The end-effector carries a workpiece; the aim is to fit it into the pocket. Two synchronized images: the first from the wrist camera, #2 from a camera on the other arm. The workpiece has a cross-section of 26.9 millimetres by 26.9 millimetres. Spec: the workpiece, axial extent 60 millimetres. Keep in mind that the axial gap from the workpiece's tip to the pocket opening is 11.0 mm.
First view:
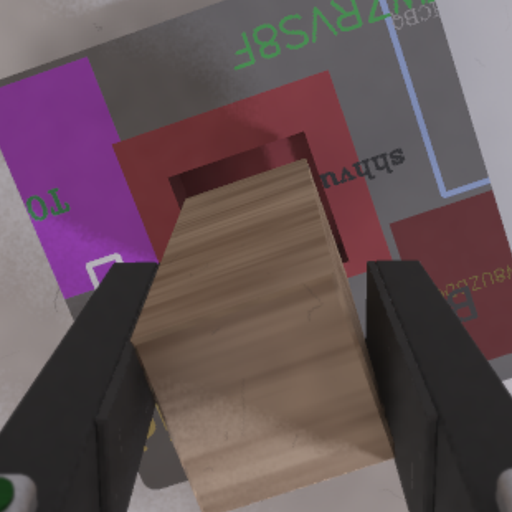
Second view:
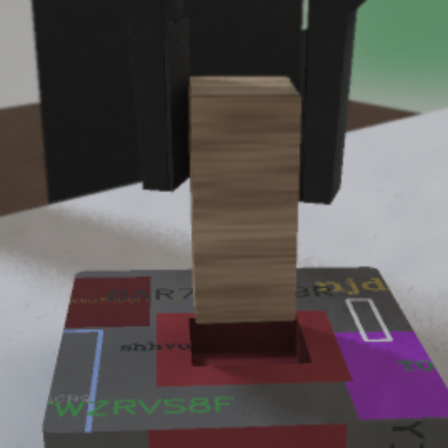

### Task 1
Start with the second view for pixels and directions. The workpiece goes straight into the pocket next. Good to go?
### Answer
Yes. It's lined up and straight, so guide it straight in.

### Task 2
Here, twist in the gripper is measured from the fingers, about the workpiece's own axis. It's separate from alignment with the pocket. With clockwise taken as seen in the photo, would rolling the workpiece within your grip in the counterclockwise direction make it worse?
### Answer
Yes

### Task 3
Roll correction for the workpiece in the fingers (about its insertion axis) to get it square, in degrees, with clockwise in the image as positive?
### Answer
19°
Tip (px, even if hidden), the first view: x=266, y=234
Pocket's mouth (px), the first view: x=259, y=219
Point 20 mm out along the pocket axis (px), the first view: x=257, y=253
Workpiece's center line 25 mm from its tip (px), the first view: x=266, y=284
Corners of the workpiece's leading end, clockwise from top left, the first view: x=189, y=199, x=303, y=160, x=341, y=269, x=230, y=306
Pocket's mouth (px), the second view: x=247, y=339
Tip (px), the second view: x=241, y=304
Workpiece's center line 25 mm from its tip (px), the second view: x=241, y=218
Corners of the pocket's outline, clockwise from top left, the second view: x=188, y=317, x=296, y=315, x=312, y=363, x=192, y=366
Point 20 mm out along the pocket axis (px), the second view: x=248, y=274
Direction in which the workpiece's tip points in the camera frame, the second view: [-0.02, 0.89, 0.45]
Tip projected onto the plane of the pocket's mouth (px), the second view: x=241, y=339
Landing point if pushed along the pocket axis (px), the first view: x=266, y=218

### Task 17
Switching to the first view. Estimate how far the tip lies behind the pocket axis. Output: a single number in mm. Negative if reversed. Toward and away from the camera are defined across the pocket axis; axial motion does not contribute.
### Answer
-0.5

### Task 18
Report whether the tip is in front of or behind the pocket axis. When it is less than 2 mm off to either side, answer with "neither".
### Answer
neither
